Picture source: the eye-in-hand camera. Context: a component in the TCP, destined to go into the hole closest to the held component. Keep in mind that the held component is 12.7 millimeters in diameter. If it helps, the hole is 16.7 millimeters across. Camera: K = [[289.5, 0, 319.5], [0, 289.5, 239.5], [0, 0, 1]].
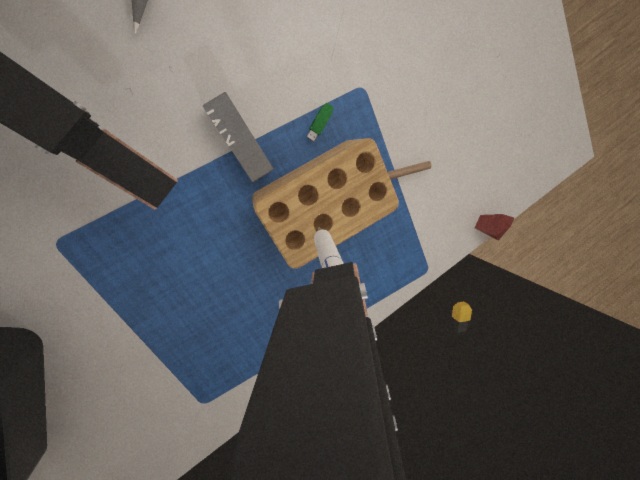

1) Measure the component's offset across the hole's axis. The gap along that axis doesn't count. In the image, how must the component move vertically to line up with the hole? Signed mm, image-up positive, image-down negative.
+2.6 mm

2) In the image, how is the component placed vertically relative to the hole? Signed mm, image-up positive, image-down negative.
-2.6 mm

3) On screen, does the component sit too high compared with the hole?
No

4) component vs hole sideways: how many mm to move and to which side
4.7 mm, right

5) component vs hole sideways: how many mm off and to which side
4.7 mm, left

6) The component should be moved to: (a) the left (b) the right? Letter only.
b

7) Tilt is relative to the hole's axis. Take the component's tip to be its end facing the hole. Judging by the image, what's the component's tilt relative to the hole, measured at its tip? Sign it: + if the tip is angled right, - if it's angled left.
9°

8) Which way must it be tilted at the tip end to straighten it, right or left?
left
